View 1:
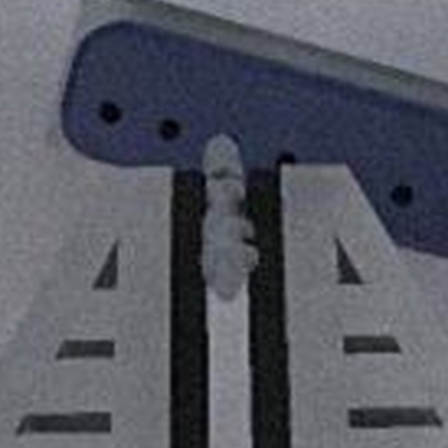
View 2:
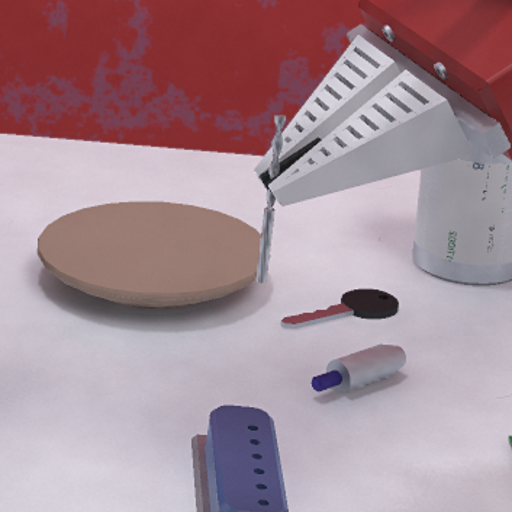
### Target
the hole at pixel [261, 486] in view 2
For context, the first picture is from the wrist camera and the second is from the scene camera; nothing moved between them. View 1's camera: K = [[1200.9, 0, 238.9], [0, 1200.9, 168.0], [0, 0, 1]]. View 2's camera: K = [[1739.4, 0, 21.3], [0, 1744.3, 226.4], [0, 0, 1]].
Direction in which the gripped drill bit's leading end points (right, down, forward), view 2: [-0.05, 0.92, 0.39]
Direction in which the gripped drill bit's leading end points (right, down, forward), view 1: [-0.02, -0.14, 0.99]
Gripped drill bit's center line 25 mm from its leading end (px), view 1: [225, 193]
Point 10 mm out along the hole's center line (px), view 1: [166, 139]
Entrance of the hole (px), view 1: [169, 129]
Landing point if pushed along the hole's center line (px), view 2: [233, 474]
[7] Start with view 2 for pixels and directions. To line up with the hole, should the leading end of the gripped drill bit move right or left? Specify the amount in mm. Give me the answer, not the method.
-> 8.9 mm right
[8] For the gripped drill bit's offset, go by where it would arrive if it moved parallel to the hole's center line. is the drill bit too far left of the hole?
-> yes
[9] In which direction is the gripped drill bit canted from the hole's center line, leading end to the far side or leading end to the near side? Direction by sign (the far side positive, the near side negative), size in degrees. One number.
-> 0
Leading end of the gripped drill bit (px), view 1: [221, 152]
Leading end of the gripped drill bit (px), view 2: [261, 281]
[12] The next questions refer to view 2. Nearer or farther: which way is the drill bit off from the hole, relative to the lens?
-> Farther
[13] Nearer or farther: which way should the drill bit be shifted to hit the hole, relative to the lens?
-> Nearer
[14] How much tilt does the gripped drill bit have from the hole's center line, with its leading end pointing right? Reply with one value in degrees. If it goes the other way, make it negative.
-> 1
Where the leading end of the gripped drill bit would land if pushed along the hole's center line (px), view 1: [222, 87]
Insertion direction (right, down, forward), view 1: [-0.01, -0.16, 0.99]
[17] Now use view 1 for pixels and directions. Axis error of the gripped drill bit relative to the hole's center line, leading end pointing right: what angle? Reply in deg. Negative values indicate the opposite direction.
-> -1
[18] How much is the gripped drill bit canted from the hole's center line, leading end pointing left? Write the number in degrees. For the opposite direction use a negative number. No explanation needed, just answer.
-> 1
